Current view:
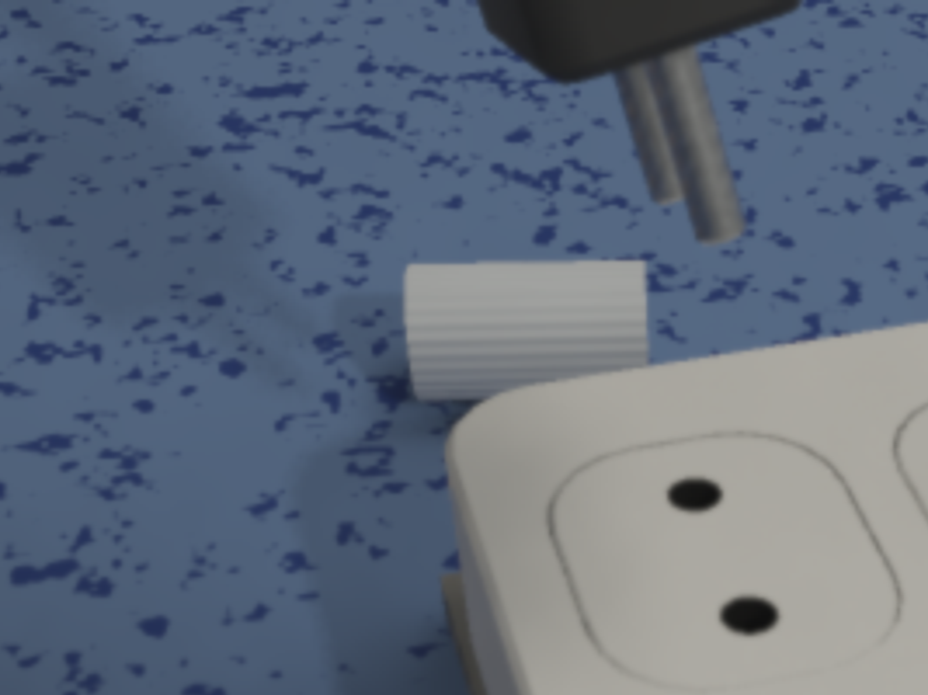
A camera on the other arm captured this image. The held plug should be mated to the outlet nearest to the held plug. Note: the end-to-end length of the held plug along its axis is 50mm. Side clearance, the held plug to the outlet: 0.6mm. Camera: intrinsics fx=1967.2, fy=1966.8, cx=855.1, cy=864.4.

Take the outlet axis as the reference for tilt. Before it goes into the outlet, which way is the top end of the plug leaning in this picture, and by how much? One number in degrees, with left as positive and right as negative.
15°

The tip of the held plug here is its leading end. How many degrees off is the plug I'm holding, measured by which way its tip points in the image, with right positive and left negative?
15°

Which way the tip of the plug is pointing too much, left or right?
It points too much to the right.

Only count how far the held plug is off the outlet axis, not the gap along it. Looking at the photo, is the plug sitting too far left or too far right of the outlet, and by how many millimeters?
Too far left, 1.5 mm

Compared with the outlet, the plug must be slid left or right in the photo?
Right

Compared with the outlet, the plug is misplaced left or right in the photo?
Left

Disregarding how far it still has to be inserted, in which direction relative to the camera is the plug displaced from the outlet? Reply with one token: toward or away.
away

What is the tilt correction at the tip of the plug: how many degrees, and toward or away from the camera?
16° away from the camera

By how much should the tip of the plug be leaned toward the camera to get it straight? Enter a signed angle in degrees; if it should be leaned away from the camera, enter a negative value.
-16°

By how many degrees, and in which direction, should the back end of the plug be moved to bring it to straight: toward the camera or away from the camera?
16°, toward the camera
